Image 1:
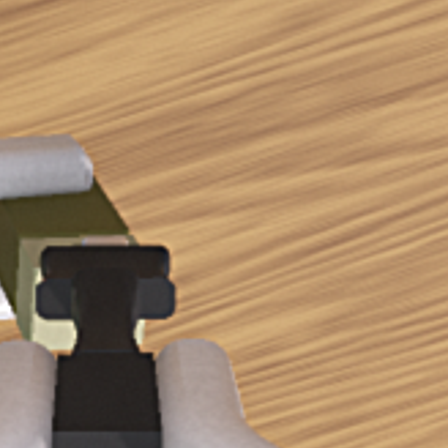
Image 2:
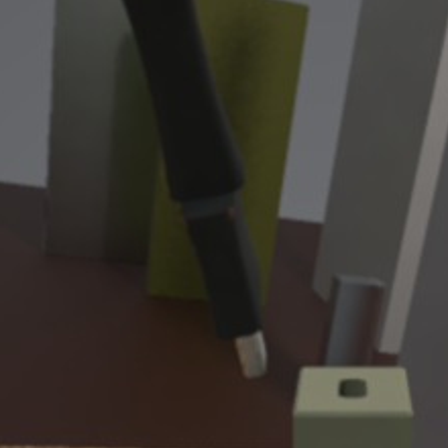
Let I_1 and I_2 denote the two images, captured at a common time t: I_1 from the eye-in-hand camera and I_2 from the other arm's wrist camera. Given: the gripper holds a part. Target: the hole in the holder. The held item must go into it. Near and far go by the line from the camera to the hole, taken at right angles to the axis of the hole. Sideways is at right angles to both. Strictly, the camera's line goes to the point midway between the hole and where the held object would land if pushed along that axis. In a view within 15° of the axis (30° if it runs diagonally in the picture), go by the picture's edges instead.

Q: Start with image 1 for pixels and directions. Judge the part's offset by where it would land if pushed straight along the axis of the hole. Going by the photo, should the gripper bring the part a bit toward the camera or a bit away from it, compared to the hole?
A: A bit away from the camera, 9.7 mm.
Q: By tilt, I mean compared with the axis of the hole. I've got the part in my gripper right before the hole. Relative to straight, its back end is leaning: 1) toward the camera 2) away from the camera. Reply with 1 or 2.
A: 1
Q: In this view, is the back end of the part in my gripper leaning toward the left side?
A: Yes
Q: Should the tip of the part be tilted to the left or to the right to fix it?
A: The tip should be tilted to the left.
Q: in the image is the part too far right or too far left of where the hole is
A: too far right
